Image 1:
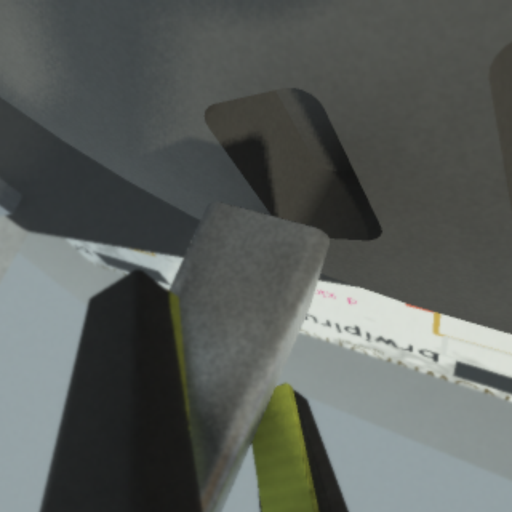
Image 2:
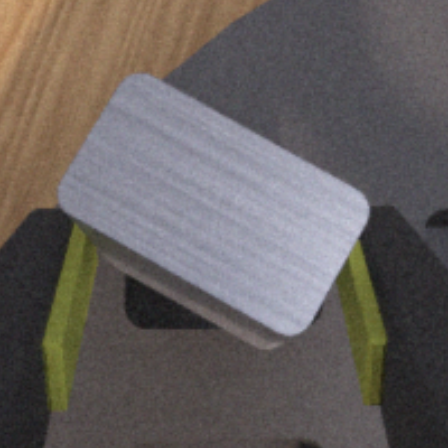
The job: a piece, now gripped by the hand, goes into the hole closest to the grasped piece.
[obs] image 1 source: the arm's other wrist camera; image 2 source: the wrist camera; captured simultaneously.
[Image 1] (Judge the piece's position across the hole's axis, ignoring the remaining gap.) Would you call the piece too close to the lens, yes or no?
No

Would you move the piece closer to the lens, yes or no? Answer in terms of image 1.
Yes

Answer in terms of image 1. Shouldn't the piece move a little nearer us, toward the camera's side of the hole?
Yes

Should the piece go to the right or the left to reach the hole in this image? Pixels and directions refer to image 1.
The left

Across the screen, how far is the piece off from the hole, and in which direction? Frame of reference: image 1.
2.0 mm to the right

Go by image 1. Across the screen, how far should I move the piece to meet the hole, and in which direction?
2.0 mm to the left

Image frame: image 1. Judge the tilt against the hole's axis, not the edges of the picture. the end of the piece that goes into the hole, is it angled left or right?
left

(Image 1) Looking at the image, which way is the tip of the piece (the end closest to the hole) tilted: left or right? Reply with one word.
left

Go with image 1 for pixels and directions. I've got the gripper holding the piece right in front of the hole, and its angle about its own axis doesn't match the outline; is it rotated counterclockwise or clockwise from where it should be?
It's rotated 30° clockwise from where it should be.

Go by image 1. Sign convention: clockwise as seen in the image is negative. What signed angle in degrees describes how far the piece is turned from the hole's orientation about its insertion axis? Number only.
-30

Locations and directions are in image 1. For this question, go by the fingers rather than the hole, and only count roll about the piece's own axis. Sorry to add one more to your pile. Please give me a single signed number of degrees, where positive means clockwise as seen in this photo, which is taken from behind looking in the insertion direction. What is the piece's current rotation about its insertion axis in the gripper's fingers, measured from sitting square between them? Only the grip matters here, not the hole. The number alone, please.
30

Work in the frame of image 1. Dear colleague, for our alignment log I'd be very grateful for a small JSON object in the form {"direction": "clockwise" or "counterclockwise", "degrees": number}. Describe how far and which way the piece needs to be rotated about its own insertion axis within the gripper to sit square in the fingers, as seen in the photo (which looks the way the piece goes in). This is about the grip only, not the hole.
{"direction": "counterclockwise", "degrees": 30}
